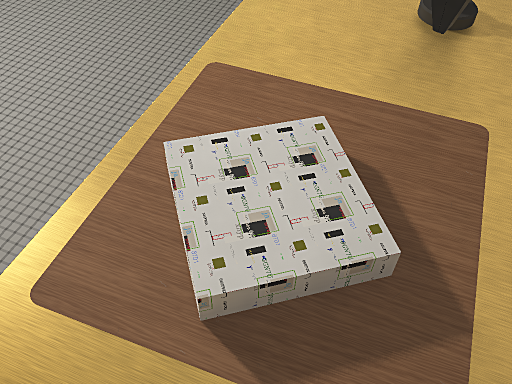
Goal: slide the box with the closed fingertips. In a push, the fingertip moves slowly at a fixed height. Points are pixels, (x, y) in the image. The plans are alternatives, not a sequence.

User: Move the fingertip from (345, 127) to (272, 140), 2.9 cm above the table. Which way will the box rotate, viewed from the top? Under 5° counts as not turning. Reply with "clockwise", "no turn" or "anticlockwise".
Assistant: anticlockwise

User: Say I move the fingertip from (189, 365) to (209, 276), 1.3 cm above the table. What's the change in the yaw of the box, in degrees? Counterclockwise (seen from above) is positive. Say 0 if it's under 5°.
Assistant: -8

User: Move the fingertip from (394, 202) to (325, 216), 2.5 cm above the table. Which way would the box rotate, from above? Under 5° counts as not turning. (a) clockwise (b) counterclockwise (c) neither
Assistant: a
